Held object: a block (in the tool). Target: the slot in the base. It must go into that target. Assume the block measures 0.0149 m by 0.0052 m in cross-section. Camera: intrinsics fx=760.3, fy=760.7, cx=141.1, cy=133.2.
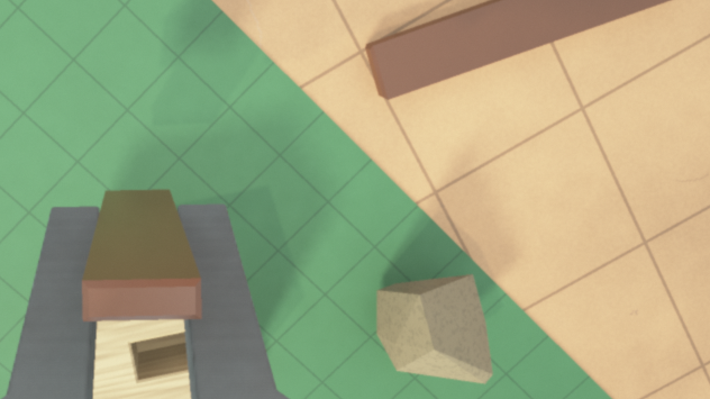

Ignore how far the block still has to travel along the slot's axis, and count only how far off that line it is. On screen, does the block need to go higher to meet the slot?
No
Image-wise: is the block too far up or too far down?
Too far up
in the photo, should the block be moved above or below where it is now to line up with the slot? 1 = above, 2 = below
2
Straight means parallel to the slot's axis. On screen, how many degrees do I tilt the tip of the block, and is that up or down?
3.7°, down
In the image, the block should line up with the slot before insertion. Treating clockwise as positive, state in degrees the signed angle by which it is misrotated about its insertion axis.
+10.6°
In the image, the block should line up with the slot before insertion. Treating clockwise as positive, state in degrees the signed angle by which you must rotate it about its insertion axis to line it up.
-10.6°
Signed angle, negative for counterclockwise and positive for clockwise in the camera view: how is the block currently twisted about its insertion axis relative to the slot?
10.6°
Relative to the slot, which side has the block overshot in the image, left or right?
Left
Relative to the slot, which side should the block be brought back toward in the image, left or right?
Right
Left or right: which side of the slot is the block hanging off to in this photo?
left
